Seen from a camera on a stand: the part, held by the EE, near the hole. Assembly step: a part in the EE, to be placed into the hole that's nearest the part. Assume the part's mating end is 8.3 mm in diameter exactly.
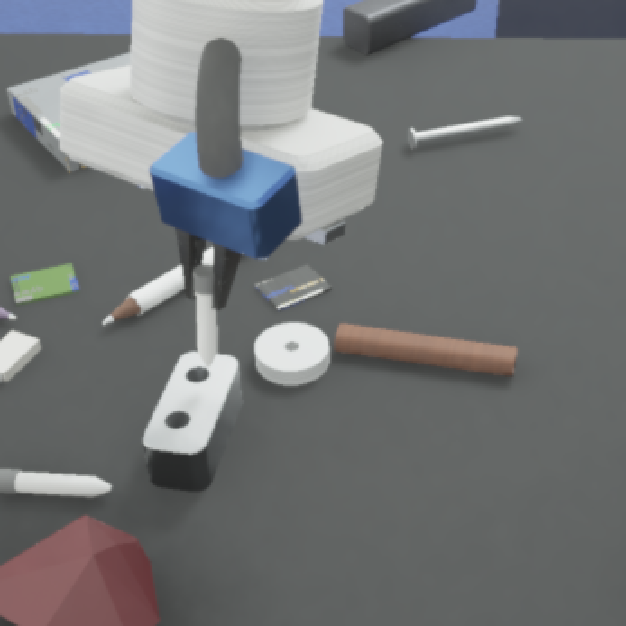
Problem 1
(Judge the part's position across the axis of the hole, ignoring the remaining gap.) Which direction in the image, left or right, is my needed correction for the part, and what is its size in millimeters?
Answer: Left, 5.0 mm

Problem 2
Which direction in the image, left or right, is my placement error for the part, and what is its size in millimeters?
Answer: Right, 5.0 mm

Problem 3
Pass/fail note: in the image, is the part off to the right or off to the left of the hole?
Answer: Off to the right

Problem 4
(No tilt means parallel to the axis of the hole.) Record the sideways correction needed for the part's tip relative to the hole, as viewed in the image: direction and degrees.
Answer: Right, 4.1°

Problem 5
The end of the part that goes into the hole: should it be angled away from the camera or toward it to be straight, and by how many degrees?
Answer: Away from the camera, 4.3°

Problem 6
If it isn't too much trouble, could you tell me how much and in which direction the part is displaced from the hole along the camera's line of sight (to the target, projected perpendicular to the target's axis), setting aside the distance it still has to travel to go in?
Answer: 6.1 mm toward the camera
